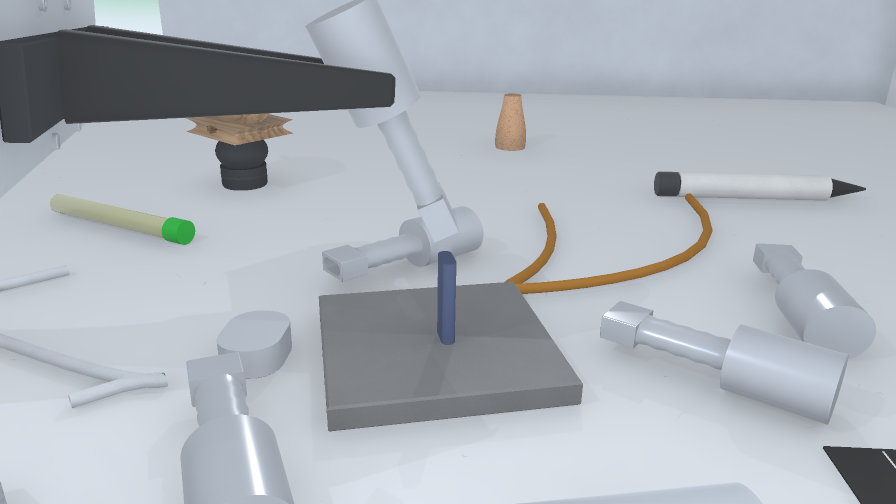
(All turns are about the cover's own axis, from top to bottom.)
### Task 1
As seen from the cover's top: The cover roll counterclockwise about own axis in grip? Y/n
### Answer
No
